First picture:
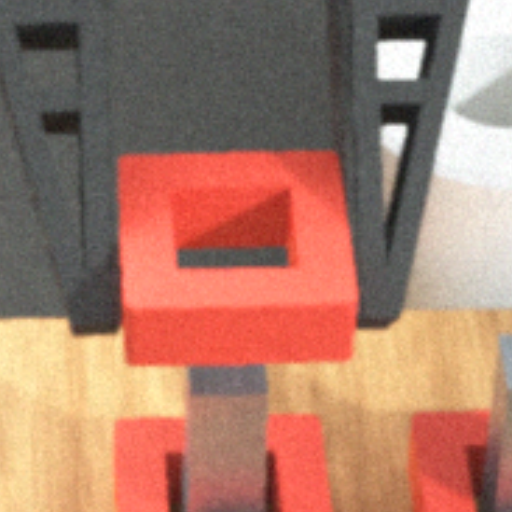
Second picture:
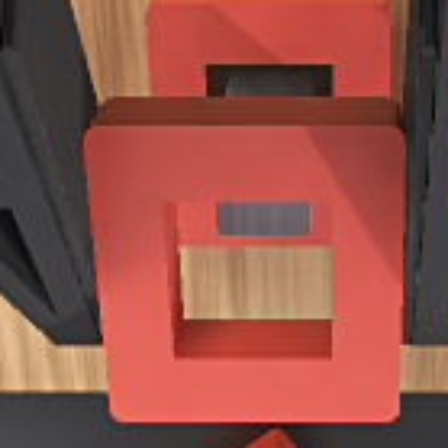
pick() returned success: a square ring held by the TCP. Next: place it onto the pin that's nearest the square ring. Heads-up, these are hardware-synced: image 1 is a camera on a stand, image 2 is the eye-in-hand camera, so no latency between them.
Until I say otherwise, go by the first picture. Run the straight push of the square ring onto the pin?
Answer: Yes. It's lined up and straight, so guide it straight on.
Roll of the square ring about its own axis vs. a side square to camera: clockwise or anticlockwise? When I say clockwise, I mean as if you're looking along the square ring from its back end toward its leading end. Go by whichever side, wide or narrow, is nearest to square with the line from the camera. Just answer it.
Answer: Anticlockwise
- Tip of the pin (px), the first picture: (227, 368)
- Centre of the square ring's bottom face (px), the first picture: (231, 288)
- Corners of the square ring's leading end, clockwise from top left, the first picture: (115, 216), (333, 210), (354, 364), (124, 369)
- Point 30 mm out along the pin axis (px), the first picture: (235, 121)
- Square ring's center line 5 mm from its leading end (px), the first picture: (233, 247)
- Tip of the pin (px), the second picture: (261, 188)
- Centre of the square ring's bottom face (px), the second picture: (256, 245)
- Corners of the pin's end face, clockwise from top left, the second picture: (212, 140), (308, 140), (309, 234), (217, 234)
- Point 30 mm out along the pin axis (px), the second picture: (236, 341)
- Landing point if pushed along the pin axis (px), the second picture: (263, 198)
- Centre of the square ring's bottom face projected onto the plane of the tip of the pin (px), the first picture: (229, 373)
